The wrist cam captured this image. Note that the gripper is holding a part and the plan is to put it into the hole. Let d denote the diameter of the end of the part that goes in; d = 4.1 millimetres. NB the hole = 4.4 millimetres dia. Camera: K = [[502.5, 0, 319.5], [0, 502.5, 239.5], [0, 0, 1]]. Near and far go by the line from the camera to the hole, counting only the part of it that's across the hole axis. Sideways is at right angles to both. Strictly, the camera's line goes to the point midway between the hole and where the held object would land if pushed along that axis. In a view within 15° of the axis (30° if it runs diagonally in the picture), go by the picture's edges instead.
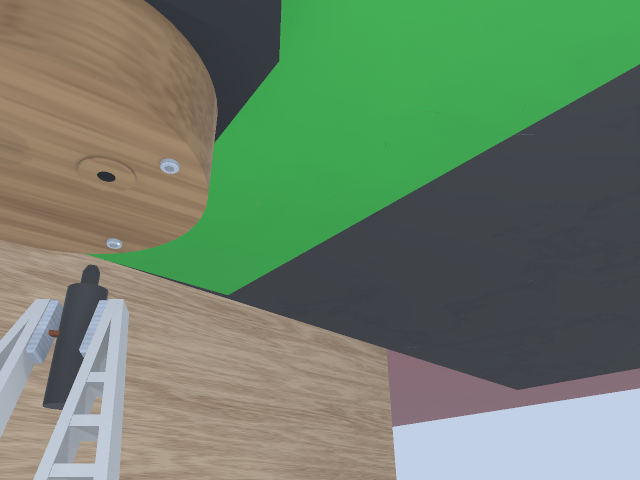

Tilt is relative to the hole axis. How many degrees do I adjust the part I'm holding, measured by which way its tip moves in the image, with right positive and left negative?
2°

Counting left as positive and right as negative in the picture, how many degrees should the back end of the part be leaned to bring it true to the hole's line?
2°

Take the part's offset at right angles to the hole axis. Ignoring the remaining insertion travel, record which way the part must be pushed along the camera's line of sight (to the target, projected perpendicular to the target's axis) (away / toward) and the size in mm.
Toward, 3 mm

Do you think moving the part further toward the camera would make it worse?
No
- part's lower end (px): x=92, y=266
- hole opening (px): x=106, y=176
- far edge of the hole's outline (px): x=105, y=181
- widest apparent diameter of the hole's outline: 18 px
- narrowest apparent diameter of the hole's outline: 9 px
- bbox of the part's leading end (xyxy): [87, 264, 97, 268]
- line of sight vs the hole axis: 57°
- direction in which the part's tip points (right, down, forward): [-0.04, -0.88, 0.46]
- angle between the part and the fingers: 19°
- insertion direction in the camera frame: [-0.01, -0.87, 0.49]
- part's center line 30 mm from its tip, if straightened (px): x=64, y=389
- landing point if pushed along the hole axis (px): x=111, y=184
